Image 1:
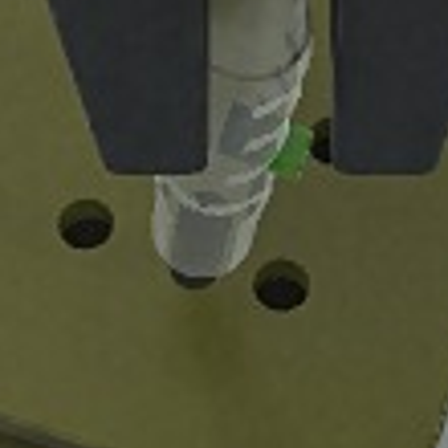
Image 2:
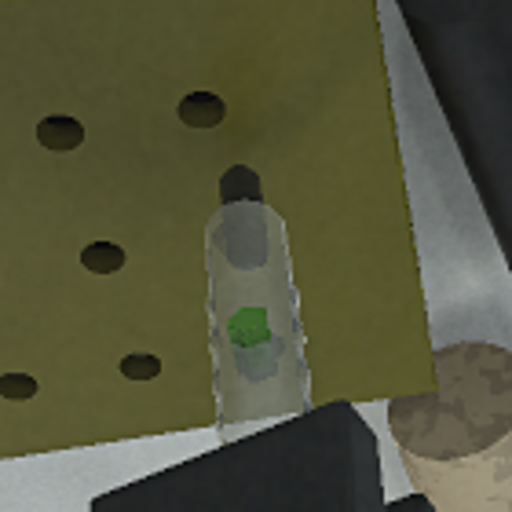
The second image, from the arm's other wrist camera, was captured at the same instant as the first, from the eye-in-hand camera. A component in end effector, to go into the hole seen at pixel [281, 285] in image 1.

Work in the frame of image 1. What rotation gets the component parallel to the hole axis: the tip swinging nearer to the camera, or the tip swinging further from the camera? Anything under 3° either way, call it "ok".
nearer

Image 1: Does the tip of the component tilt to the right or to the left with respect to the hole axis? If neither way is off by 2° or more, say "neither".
left

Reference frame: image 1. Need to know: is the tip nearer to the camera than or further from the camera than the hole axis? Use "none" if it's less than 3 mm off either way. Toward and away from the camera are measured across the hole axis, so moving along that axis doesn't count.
none

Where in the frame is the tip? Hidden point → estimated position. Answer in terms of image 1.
(192, 272)

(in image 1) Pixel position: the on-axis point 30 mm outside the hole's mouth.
(283, 107)

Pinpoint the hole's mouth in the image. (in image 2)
(201, 110)

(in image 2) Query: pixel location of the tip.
(239, 175)

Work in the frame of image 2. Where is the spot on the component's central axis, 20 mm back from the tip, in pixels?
(252, 300)

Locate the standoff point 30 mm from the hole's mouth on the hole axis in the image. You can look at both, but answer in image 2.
(212, 337)

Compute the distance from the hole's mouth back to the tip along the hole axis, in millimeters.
2.4

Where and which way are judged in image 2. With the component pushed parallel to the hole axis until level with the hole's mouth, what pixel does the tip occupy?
(238, 159)

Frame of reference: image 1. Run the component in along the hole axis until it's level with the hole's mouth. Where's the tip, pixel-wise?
(193, 284)

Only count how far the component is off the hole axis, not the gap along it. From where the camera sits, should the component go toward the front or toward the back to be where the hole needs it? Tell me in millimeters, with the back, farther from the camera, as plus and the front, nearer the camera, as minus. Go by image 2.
-6.3 mm

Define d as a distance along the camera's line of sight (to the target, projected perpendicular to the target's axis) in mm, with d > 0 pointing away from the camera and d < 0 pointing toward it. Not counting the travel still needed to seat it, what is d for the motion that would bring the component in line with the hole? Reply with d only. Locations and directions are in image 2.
-6.3

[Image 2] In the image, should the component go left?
Yes

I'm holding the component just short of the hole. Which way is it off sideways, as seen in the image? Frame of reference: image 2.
Right.
